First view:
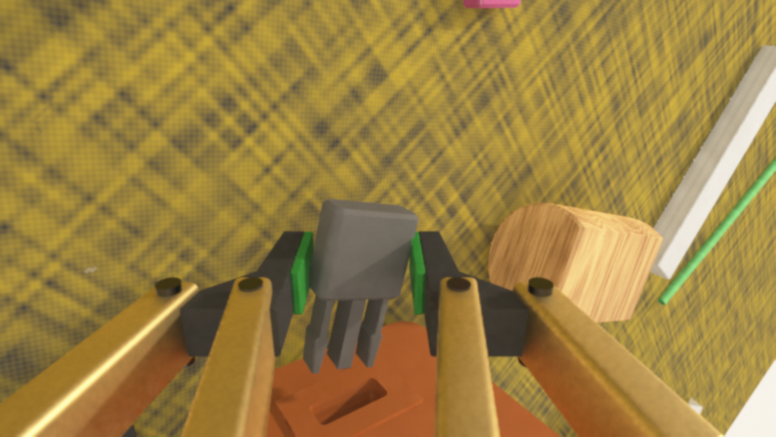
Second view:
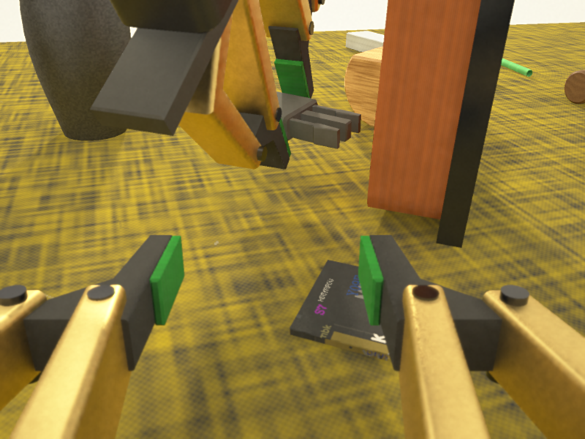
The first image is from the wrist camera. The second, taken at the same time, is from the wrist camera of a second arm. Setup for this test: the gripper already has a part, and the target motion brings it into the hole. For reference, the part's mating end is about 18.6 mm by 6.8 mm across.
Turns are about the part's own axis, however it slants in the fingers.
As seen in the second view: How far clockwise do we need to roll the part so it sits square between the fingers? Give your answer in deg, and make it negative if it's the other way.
-29
